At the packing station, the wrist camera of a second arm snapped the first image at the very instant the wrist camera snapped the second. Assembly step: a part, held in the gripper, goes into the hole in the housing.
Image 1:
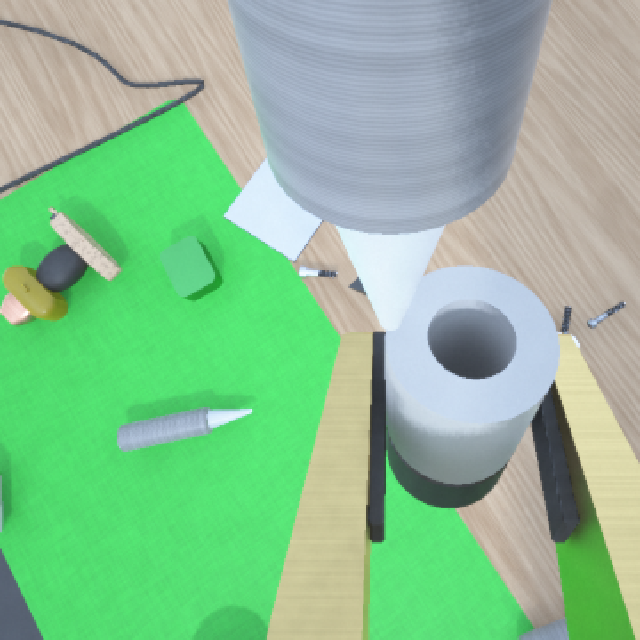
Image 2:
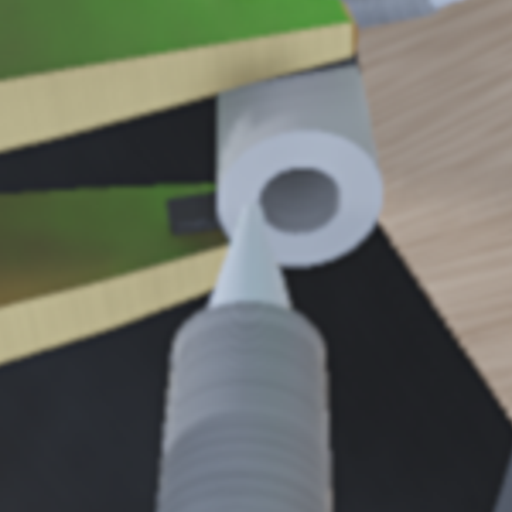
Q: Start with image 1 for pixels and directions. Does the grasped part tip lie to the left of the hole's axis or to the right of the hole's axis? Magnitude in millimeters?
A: Left, 9 mm
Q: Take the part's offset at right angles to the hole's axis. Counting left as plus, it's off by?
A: 9 mm
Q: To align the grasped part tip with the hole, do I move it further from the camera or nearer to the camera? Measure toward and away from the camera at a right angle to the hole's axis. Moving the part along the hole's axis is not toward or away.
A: Further
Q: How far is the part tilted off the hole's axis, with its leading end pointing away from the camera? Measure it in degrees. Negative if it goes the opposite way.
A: +2
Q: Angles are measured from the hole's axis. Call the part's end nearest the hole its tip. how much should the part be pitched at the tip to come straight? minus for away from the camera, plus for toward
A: +2°
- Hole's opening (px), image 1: (472, 337)
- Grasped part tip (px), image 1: (390, 320)
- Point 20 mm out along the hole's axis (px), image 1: (495, 244)
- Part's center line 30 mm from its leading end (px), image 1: (390, 84)
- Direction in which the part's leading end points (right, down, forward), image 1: [0.00, 0.58, 0.81]
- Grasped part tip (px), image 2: (252, 210)
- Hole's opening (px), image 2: (299, 201)
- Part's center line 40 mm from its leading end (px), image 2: (245, 457)
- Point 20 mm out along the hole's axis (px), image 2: (308, 296)
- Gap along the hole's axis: 16 mm
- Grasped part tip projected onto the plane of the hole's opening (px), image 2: (249, 140)
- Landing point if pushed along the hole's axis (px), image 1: (390, 383)
